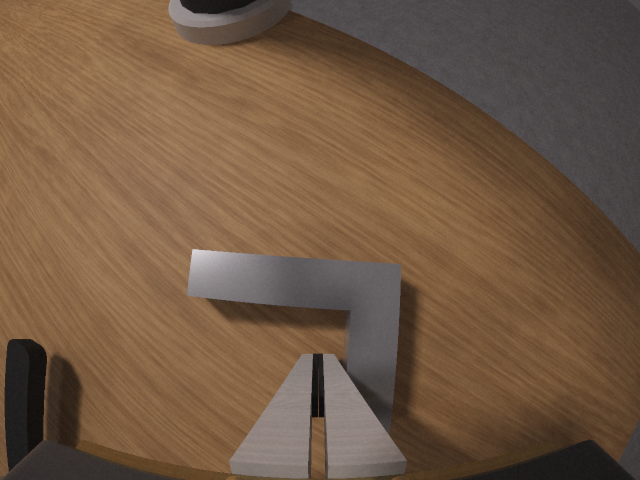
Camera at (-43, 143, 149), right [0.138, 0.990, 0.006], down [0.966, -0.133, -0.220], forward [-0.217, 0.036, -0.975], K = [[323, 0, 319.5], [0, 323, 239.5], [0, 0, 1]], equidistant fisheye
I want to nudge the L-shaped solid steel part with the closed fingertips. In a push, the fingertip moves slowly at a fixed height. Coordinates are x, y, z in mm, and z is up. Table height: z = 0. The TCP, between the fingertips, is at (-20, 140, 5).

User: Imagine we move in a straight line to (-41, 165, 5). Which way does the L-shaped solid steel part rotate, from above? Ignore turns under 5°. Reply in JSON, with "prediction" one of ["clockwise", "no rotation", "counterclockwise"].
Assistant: {"prediction": "counterclockwise"}
